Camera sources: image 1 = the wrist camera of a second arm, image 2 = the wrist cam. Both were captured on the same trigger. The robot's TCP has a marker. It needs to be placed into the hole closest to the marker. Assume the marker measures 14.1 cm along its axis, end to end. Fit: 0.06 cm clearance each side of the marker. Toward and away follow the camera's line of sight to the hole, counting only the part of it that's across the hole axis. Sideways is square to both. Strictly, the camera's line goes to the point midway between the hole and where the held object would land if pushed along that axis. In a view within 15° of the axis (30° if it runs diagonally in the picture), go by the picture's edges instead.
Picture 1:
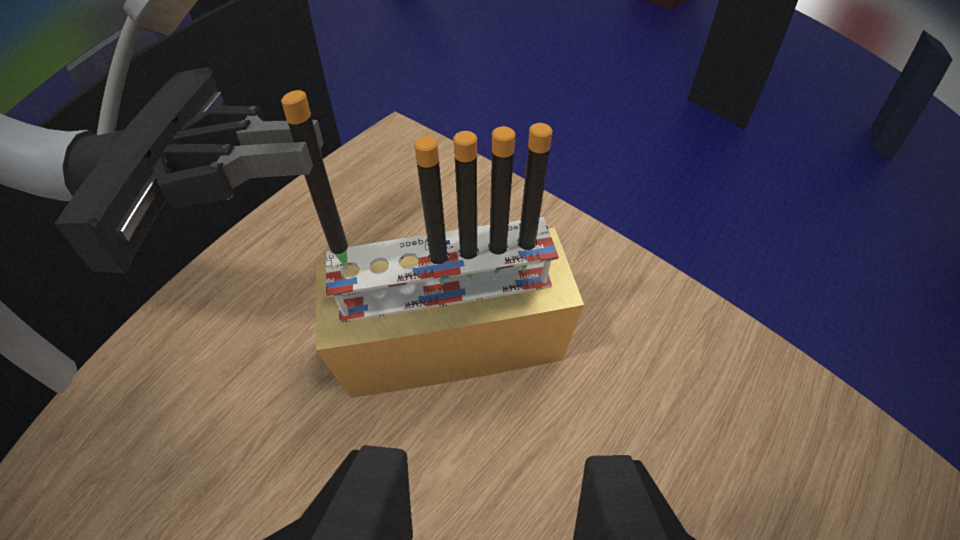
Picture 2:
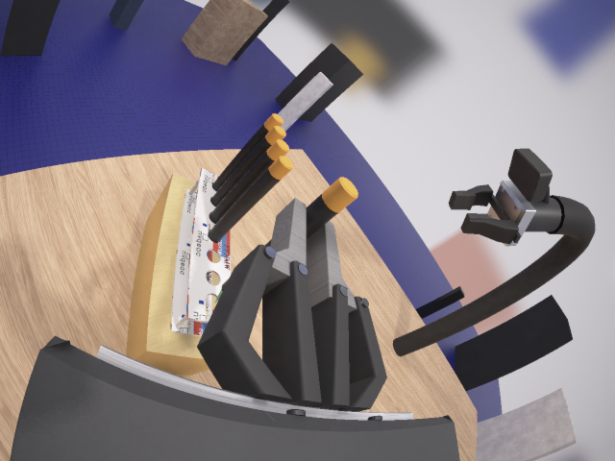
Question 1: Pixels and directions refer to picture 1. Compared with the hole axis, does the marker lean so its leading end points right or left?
Left
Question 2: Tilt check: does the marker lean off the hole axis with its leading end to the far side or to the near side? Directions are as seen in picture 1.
Near side
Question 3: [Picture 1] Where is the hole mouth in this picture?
(349, 270)
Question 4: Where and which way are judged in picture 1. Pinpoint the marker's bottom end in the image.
(346, 268)
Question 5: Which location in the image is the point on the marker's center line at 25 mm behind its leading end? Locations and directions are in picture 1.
(338, 245)
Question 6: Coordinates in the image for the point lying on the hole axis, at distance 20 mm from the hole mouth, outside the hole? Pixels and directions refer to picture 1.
(342, 253)
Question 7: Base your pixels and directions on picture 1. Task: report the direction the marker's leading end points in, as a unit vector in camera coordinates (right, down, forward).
[-0.03, 0.61, 0.79]
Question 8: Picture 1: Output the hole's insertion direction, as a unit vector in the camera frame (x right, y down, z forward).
[-0.02, 0.57, 0.82]
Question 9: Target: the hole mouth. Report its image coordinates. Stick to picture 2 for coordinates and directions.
(213, 301)
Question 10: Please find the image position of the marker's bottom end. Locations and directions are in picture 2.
(215, 302)
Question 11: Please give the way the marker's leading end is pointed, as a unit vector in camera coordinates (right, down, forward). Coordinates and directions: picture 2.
[-0.65, 0.55, 0.52]
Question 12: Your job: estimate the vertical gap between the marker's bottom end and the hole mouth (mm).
3.1
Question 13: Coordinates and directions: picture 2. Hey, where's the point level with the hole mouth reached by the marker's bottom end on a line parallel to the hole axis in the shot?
(213, 303)
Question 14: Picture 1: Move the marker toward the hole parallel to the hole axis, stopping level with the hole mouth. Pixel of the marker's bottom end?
(347, 270)
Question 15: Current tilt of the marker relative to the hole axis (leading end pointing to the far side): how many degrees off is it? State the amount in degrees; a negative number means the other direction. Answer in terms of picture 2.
1
